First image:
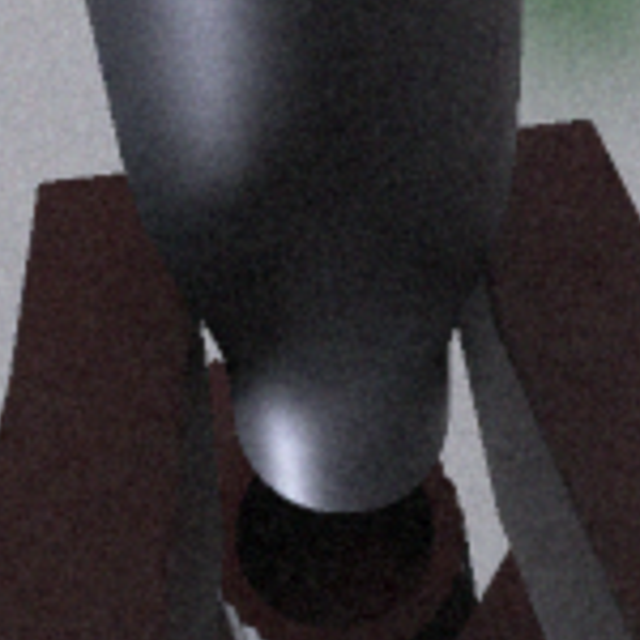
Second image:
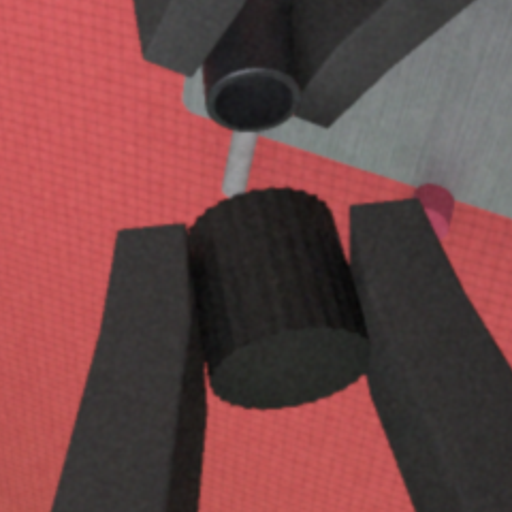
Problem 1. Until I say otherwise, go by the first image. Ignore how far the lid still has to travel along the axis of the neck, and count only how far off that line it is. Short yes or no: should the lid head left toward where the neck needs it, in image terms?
No
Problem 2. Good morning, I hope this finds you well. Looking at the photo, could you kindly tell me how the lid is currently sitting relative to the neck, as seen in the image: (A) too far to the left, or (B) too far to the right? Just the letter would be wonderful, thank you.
A
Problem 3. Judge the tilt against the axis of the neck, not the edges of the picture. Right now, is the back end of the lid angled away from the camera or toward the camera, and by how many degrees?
Toward the camera, 3.3 degrees
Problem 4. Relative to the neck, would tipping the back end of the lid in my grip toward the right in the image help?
No
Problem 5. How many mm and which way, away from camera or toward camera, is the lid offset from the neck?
1 mm away from the camera.
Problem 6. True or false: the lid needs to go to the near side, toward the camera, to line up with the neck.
True
